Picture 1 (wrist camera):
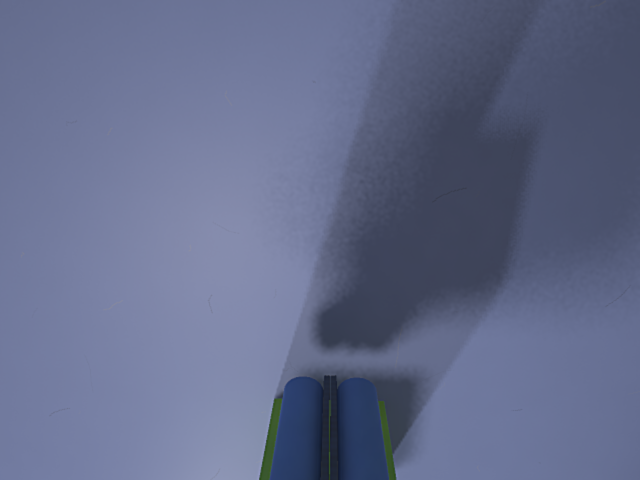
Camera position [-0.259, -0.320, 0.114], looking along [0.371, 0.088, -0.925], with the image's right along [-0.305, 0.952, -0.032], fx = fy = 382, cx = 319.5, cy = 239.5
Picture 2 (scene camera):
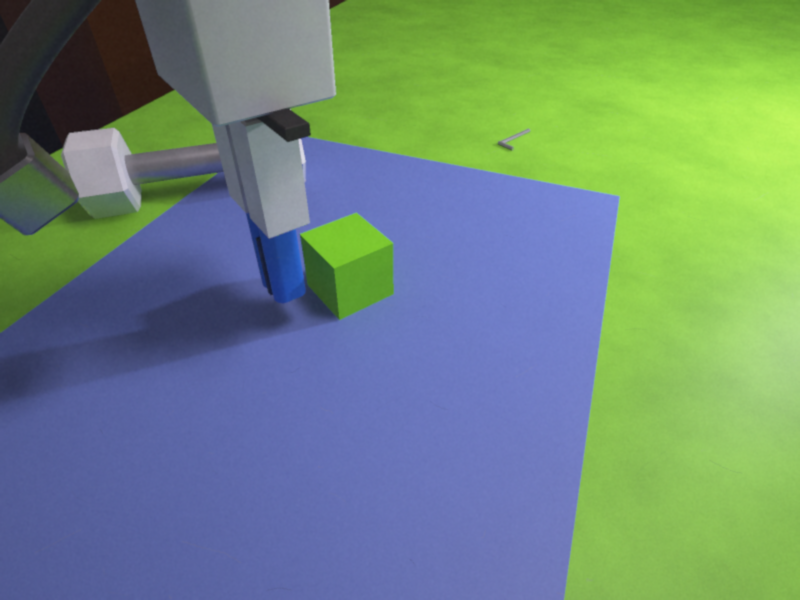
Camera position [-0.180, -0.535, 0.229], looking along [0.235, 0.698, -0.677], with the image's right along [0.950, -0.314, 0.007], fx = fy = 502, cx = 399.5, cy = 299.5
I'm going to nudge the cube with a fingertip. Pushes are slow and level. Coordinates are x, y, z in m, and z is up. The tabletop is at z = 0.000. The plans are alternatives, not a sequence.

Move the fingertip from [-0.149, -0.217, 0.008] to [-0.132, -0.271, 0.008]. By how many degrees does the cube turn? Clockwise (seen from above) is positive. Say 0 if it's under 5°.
0

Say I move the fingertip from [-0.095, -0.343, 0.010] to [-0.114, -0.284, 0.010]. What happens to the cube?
It slides, and turns counterclockwise by about 25° (seen from above).
